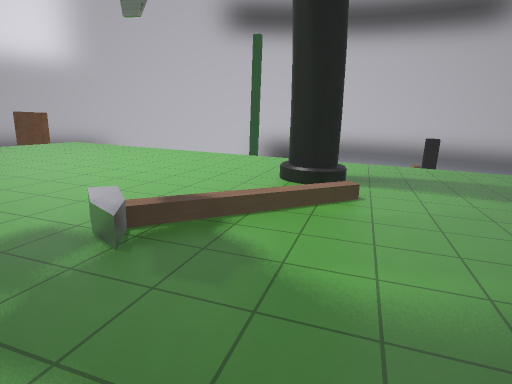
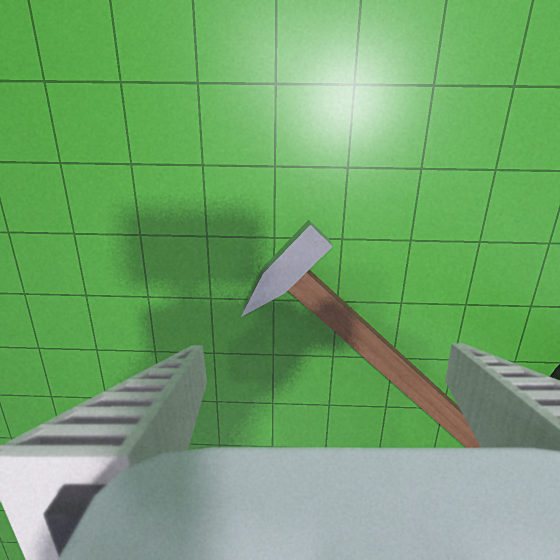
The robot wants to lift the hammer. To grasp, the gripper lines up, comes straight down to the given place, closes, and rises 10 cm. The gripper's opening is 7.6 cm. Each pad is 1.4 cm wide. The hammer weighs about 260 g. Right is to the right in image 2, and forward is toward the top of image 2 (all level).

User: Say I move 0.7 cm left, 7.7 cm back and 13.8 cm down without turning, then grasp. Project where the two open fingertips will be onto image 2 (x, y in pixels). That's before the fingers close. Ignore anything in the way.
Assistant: [245, 347] and [343, 346]

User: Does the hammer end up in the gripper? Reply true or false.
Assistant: false
